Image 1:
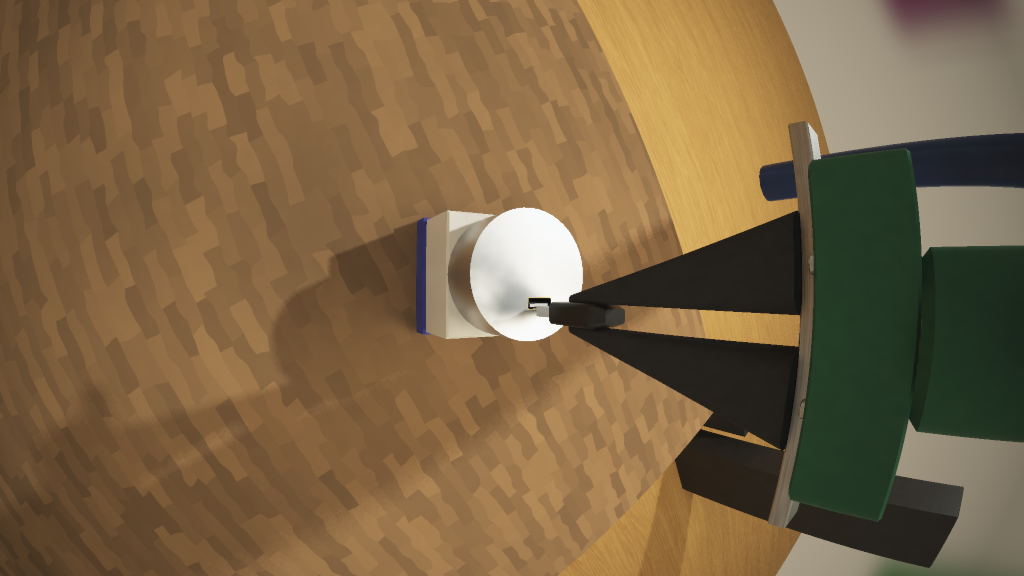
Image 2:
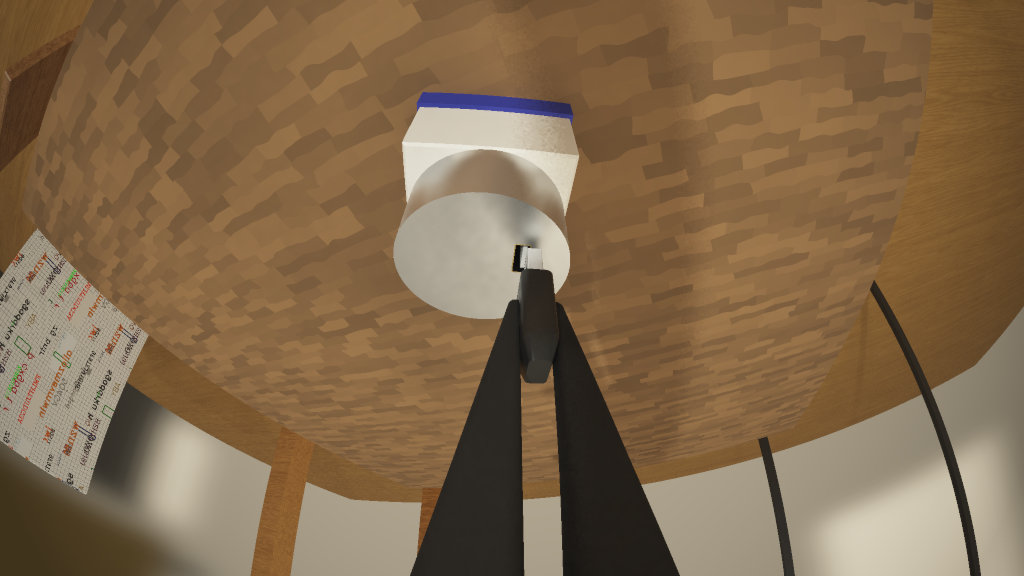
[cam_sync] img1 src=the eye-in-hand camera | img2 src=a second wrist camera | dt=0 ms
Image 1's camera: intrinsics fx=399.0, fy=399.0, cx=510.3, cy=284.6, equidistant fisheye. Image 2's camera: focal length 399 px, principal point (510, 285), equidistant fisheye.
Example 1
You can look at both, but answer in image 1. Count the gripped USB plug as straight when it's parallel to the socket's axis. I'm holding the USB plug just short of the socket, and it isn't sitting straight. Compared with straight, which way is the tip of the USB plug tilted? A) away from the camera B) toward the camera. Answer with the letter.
B
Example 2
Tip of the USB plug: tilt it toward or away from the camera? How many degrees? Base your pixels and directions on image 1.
Away, 3°
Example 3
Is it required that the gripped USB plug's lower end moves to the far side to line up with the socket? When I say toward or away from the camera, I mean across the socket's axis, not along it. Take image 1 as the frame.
No
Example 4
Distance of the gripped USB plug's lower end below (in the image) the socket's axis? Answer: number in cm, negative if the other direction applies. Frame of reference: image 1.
+0.32
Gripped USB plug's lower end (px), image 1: (546, 310)
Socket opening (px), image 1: (539, 303)
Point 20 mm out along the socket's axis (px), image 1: (566, 305)
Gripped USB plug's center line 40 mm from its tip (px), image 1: (612, 316)
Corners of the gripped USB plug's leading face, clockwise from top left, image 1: (536, 306), (557, 305), (556, 315), (535, 316)
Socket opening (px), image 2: (521, 259)
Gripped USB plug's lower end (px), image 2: (532, 262)
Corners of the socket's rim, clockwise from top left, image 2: (515, 244), (530, 245), (526, 272), (512, 271)
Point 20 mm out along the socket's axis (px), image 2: (521, 306)
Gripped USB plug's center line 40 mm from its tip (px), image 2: (537, 368)
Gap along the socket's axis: 0.30 cm
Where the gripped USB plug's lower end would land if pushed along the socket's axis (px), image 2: (531, 255)
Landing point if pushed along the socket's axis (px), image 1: (542, 310)
